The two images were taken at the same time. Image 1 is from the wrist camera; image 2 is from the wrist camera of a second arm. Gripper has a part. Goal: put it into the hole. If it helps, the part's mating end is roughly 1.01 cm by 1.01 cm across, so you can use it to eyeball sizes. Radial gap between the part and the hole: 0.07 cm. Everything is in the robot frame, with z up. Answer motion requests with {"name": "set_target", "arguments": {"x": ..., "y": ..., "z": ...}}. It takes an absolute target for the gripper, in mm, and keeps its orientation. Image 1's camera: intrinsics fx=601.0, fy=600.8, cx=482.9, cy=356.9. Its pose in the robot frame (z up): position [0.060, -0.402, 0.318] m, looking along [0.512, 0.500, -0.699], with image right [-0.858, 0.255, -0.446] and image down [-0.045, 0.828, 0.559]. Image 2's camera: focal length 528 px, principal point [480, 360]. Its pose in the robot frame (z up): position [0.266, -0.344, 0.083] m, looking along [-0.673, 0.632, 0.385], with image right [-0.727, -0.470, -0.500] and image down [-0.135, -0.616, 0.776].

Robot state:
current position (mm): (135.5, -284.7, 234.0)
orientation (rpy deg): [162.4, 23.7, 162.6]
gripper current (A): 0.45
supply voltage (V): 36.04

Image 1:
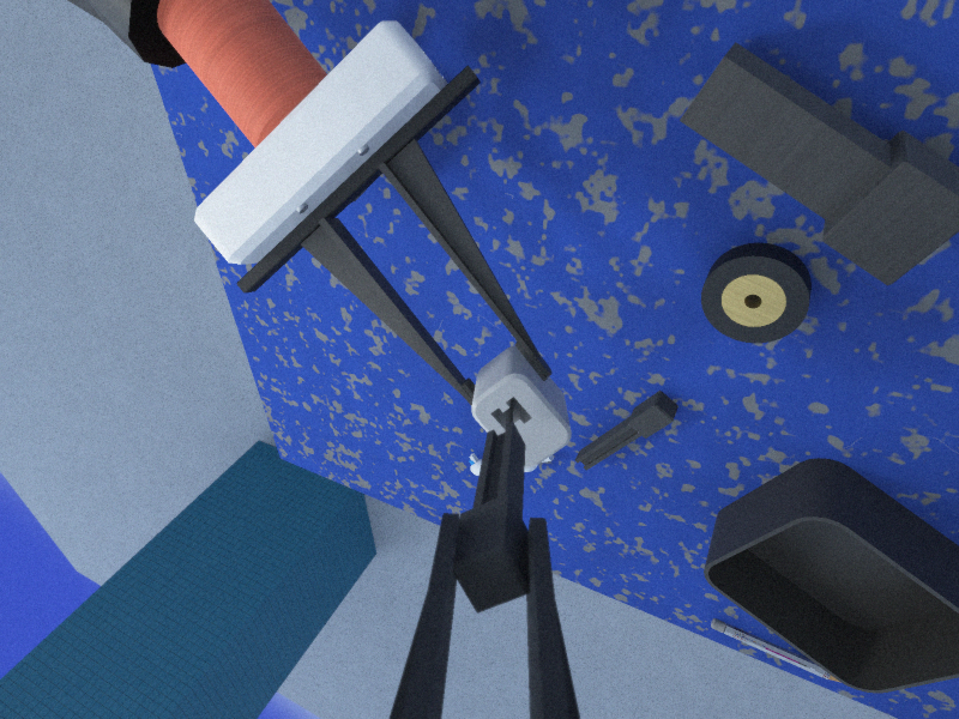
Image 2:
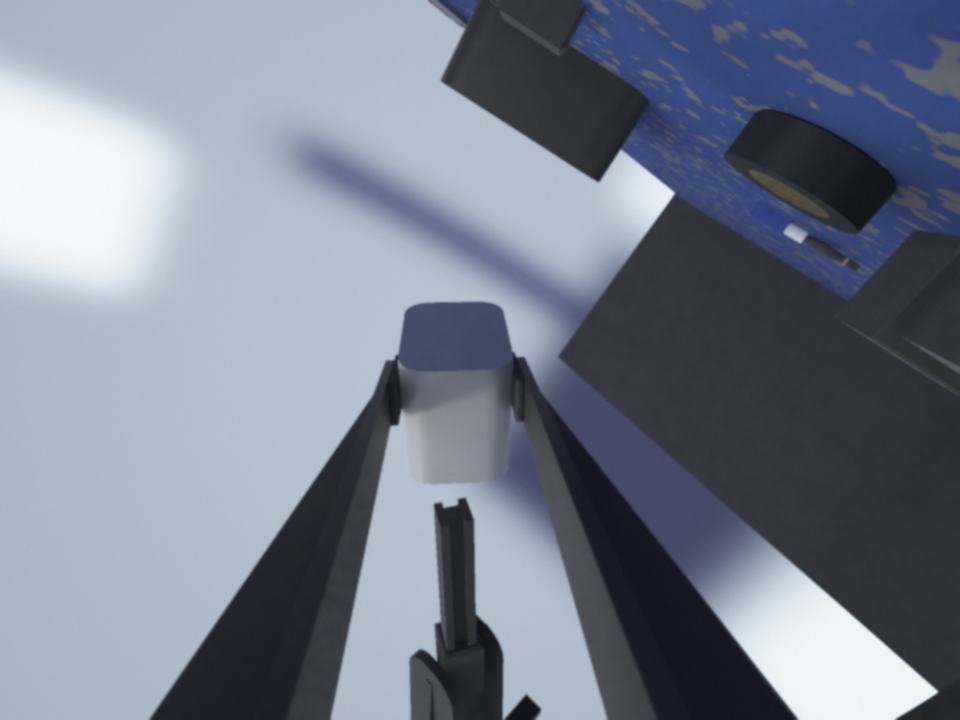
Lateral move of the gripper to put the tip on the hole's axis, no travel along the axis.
{"name": "set_target", "arguments": {"x": 134.2, "y": -283.5, "z": 233.6}}
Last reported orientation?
[162.4, 23.7, 162.6]
